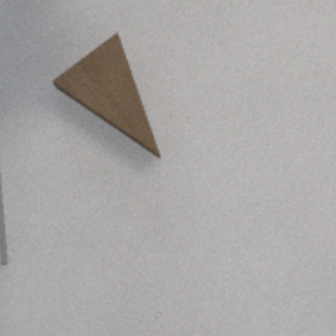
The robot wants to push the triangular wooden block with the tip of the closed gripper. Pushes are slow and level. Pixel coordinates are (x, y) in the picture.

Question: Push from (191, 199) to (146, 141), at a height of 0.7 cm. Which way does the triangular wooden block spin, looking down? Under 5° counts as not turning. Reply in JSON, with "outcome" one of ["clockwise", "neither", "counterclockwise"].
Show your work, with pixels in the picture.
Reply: In the picture, it goes mostly up.
The center of mass is at (110, 92).
The push's line passes through the center of mass.
Pushing up, through the center of mass, slides it with almost no turn.
Answer: {"outcome": "neither"}
